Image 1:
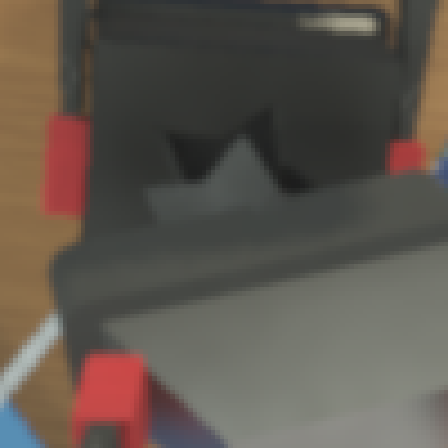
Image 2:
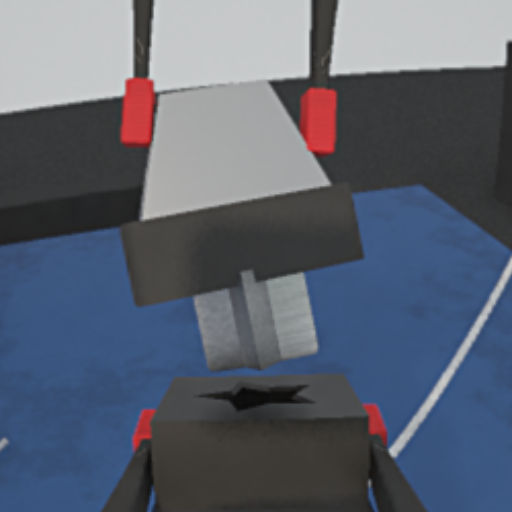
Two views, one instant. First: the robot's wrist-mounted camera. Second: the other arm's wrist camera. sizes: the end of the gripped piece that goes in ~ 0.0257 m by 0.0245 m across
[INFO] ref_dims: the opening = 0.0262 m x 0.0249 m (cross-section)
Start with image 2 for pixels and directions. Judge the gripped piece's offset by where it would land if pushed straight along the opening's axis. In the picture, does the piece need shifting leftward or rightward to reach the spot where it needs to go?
It needs shifting leftward.
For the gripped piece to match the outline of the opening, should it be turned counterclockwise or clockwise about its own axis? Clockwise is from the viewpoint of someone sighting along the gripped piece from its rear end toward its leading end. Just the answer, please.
clockwise
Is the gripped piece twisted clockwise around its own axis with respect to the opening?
no
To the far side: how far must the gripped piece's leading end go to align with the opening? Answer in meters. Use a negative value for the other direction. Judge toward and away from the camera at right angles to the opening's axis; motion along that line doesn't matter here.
-0.002
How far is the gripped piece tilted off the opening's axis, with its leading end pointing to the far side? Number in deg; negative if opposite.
-1
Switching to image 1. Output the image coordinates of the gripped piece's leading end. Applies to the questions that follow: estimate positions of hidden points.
(226, 221)
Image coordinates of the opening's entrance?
(236, 192)
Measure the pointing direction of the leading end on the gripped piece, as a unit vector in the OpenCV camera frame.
[-0.22, -0.25, 0.94]
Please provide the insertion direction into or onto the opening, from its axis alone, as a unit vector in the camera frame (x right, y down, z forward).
[-0.05, -0.23, 0.97]
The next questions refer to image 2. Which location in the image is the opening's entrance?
(259, 394)
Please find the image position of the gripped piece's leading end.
(265, 359)
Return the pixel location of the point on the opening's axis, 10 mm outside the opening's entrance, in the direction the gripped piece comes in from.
(258, 353)
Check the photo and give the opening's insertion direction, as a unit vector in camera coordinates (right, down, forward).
[0.02, 1.00, 0.04]
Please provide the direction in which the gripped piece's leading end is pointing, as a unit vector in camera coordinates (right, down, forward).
[0.20, 0.98, 0.03]
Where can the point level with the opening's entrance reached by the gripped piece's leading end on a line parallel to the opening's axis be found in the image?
(265, 393)
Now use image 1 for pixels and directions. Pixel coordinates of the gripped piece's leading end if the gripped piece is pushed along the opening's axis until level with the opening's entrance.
(225, 201)
